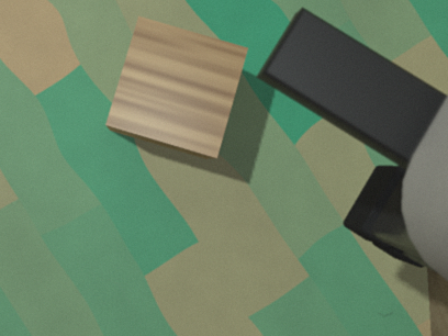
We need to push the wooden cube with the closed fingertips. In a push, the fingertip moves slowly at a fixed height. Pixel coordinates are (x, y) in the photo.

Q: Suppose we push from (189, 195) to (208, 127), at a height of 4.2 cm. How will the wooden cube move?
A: It slides, and turns counterclockwise by about 25° (seen from above).
